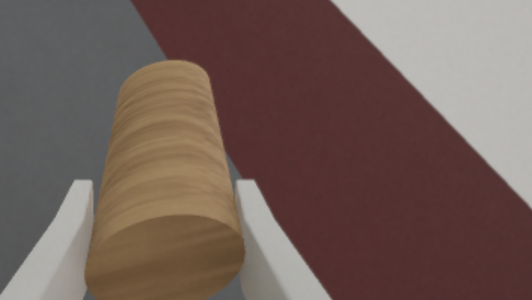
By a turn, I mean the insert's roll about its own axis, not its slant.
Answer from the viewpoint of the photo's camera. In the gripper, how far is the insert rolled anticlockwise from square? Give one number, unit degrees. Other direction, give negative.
16
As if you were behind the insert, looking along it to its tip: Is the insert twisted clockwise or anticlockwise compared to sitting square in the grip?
anticlockwise
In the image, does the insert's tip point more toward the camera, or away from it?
away
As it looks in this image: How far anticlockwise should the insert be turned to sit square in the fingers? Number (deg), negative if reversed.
-16
